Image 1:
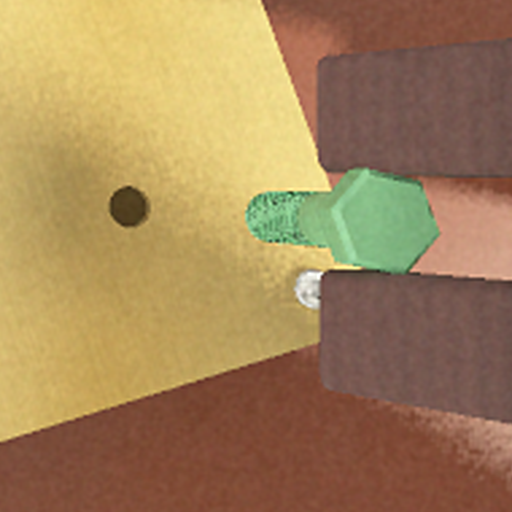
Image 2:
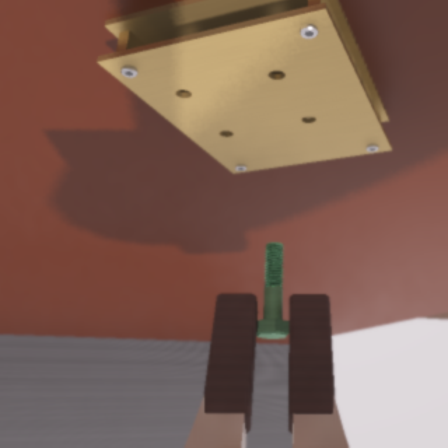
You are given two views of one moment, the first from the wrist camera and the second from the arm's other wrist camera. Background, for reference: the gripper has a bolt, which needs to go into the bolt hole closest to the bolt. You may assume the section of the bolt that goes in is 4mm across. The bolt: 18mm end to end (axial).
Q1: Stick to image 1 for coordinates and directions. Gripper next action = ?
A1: Swing the bolt's back end 4° to the left, pivoting on its tip. Then slide it straight in.
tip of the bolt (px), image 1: (269, 216)
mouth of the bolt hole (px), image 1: (129, 207)
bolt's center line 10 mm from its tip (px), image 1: (329, 219)
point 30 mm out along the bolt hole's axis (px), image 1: (217, 214)
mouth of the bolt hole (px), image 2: (276, 75)
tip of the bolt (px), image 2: (274, 244)
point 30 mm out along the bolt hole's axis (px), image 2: (275, 187)
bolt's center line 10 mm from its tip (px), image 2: (273, 292)
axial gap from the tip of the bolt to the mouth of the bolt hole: 43 mm
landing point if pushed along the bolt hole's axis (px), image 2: (276, 75)
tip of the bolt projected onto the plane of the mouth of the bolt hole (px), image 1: (129, 205)
